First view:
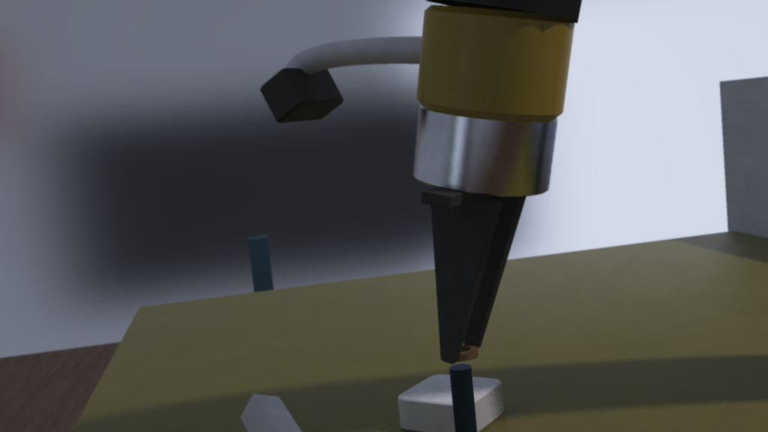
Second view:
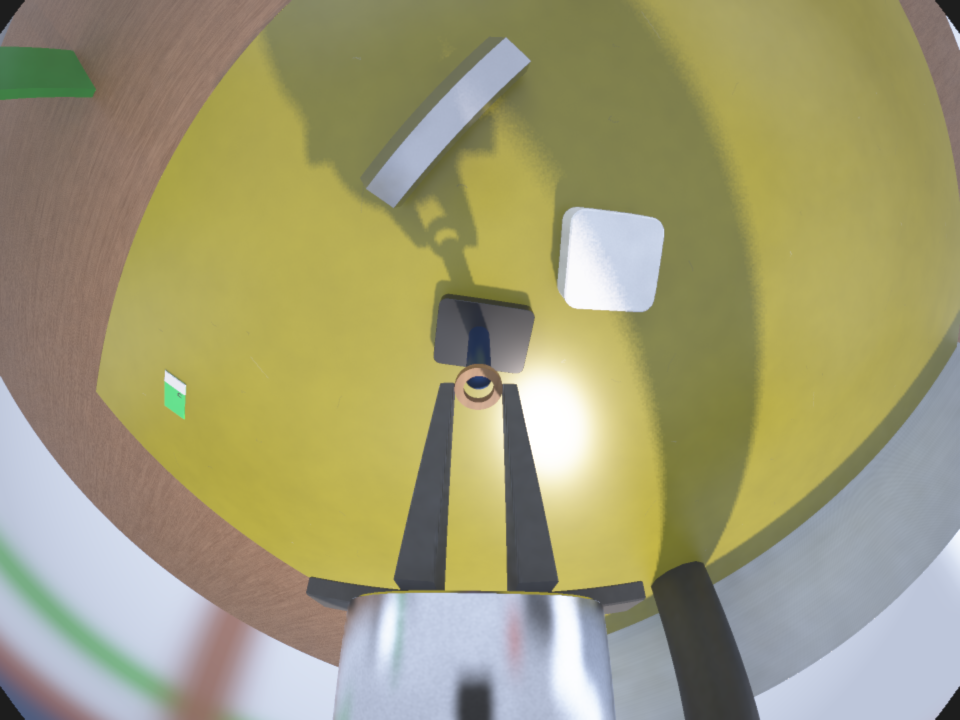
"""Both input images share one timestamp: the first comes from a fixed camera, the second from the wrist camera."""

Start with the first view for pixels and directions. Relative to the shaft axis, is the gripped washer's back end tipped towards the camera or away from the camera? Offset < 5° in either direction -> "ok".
ok

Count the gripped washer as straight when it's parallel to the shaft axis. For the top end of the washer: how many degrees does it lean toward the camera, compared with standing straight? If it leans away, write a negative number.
-3°

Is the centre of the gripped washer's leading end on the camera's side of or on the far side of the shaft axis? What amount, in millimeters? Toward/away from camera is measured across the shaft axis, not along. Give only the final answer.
0 mm

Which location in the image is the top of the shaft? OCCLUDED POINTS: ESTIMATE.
[460, 367]

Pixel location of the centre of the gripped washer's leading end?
[459, 357]

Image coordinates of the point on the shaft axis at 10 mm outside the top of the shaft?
[458, 348]

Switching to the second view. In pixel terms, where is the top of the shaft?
[478, 378]

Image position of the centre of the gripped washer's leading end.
[478, 384]

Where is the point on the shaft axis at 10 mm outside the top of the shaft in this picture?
[478, 389]

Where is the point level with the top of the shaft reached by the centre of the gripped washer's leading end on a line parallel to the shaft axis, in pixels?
[478, 378]

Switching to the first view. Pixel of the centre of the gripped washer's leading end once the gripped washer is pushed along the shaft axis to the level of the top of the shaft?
[460, 367]

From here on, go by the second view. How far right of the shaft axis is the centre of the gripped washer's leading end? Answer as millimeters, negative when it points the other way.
0
